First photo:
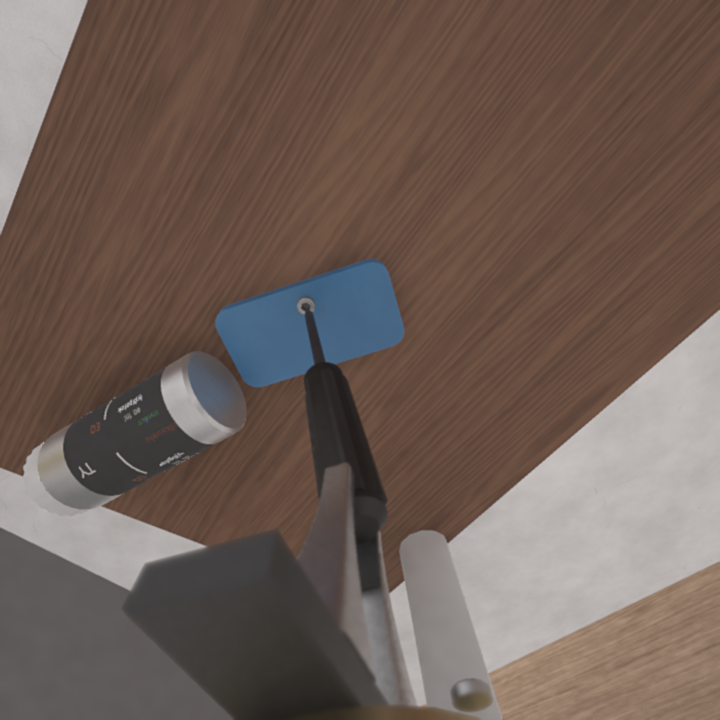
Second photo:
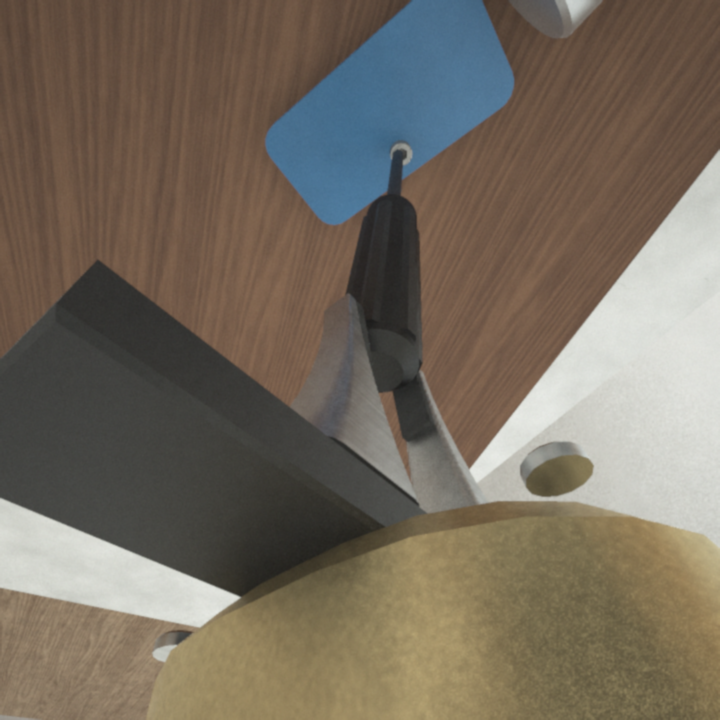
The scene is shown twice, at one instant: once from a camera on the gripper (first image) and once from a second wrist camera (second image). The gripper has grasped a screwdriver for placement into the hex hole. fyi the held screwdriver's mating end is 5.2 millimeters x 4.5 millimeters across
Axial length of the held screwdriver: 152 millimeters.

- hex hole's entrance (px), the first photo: [305, 307]
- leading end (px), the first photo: [308, 313]
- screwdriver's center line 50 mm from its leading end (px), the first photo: [317, 351]
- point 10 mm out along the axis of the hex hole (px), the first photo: [305, 312]
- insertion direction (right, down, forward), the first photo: [-0.08, -0.46, 0.89]
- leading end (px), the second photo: [397, 154]
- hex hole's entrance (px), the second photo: [401, 154]
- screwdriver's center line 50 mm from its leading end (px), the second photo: [394, 191]
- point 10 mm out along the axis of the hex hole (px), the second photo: [403, 160]
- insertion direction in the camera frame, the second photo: [-0.01, -0.61, 0.79]
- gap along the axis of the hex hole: 6.0 mm
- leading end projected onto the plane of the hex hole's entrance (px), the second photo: [396, 151]
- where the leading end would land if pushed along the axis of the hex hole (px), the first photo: [308, 310]

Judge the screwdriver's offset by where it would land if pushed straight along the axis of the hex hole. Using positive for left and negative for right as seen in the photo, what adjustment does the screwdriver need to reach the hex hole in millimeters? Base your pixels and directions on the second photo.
-2.3 mm

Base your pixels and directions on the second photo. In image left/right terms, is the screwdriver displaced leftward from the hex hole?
Yes

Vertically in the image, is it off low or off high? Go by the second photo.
High

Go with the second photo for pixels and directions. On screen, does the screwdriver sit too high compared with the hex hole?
Yes

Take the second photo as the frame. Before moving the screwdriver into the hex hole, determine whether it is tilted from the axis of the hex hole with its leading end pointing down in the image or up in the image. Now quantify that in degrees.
up, 2 degrees

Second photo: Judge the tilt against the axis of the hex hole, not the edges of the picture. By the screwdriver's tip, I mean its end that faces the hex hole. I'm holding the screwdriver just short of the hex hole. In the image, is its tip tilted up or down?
Up

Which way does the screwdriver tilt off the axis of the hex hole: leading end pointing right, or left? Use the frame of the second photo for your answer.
right

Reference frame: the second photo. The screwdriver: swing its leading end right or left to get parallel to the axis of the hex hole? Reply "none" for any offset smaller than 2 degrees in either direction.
left
